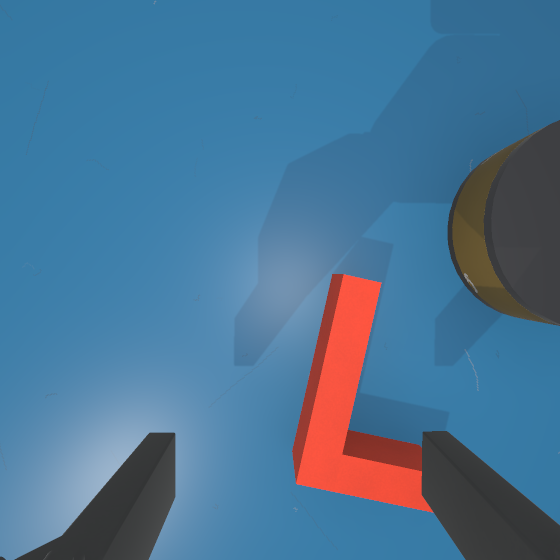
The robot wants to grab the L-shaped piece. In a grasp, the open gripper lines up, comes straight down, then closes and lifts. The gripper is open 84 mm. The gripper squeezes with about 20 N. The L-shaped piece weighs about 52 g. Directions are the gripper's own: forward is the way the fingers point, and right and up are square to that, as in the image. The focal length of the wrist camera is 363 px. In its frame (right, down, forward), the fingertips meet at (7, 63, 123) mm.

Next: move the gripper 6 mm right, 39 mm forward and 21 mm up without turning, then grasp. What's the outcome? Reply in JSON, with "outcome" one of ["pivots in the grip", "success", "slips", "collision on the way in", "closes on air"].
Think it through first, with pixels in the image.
Open fingertips: (212, 371) and (400, 371)
Their height above the table: 13 mm
Way in: clear.
The fingers overlap it by 14 mm from their tips.
Width at the pads: 15 mm
Once gripped, the pads press on it head-on.
Weight: about 52 g
Center of mass: (348, 405), 17 mm horizontally from the middle of where it's gripped
The pads can hold that.
Answer: {"outcome": "success"}
